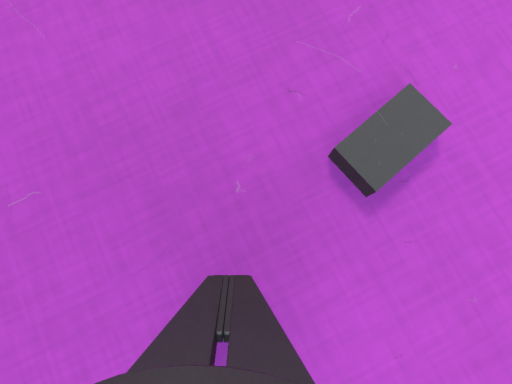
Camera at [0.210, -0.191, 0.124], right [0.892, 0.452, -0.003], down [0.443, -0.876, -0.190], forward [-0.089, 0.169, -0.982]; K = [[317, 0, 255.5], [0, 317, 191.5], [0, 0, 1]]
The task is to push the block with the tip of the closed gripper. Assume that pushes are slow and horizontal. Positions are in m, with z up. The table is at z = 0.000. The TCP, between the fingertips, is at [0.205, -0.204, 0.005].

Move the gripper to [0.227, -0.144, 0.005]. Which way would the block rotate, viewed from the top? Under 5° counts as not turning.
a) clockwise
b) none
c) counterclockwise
b
